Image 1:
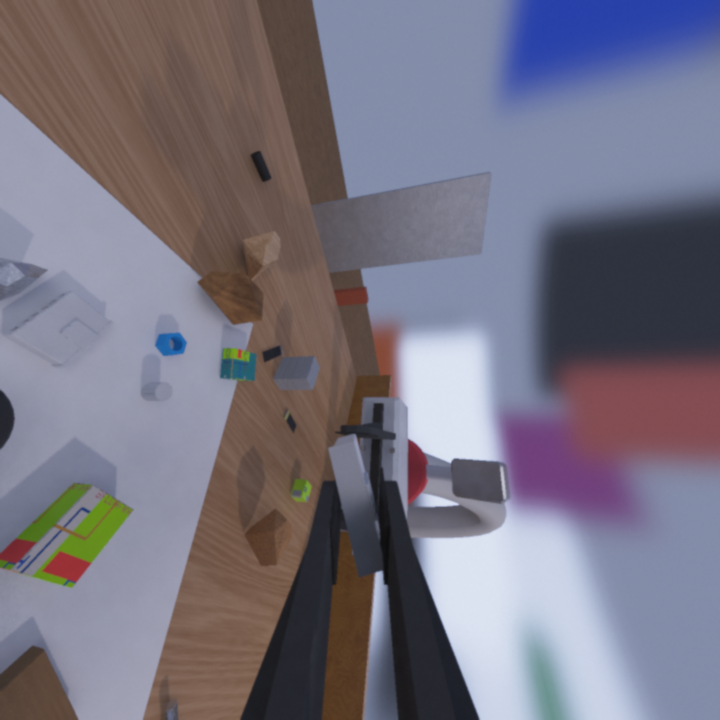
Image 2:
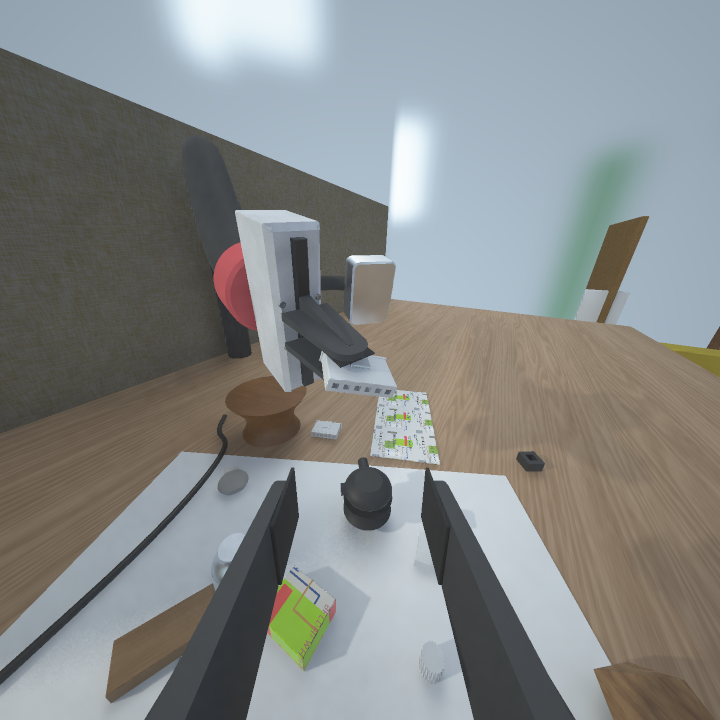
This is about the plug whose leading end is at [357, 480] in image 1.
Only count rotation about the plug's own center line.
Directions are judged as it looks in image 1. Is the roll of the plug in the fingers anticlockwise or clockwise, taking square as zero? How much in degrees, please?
15° anticlockwise
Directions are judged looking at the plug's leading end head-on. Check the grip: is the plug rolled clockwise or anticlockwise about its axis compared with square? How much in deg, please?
15° clockwise
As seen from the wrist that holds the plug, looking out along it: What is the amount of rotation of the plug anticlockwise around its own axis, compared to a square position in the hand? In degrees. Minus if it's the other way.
15
